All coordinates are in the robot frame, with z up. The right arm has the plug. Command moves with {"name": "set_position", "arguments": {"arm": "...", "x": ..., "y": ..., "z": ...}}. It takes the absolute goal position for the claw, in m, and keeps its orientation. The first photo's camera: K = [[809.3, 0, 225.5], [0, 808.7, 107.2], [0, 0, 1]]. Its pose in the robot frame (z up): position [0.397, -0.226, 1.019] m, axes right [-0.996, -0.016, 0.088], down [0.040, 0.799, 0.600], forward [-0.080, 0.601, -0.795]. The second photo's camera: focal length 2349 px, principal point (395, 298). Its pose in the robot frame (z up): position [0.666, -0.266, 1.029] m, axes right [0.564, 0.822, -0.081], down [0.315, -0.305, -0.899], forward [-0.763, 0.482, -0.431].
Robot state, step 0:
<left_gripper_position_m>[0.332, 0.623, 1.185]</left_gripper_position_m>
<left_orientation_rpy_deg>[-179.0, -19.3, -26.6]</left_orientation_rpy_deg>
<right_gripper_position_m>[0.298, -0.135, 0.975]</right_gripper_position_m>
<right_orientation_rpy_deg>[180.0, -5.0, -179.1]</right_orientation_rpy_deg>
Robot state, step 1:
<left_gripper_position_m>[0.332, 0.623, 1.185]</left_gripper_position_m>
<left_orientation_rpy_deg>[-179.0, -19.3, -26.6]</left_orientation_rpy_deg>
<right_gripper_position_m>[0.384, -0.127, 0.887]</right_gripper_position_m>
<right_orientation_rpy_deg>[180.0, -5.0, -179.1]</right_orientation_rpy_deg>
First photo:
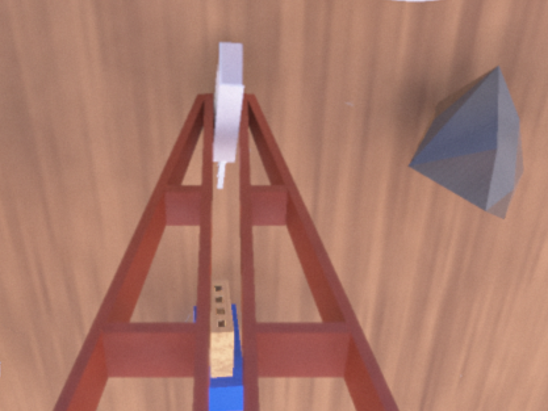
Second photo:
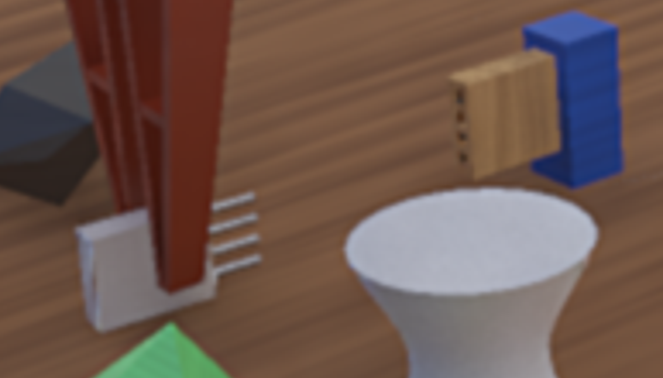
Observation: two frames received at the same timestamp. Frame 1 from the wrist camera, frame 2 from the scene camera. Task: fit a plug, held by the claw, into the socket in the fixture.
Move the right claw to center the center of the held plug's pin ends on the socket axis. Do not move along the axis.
{"name": "set_position", "arguments": {"arm": "right", "x": 0.384, "y": -0.127, "z": 0.892}}
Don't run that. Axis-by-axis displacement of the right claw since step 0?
[0.086, 0.008, -0.088]
